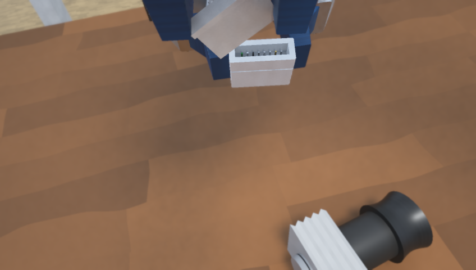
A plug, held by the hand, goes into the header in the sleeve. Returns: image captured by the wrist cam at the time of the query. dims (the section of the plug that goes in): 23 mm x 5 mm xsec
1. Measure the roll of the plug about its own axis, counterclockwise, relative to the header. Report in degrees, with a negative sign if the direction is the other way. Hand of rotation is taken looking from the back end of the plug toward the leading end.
21
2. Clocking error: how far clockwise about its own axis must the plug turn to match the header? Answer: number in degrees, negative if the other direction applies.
21
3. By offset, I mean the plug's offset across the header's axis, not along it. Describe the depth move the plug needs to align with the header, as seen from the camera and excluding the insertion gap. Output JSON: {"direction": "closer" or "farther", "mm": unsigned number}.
{"direction": "farther", "mm": 16.9}
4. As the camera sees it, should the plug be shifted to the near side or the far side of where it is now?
the far side
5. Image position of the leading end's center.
(246, 33)
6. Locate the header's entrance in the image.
(261, 50)
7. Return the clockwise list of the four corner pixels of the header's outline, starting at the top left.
(234, 46), (288, 43), (289, 54), (235, 57)
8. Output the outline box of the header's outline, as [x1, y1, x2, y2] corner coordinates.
[234, 43, 289, 57]
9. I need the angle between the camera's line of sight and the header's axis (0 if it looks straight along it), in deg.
34 deg
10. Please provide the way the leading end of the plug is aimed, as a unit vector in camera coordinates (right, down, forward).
[0.45, 0.25, 0.85]
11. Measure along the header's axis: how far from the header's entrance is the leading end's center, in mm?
34.8 mm
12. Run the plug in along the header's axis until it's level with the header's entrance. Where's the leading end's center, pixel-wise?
(246, 84)
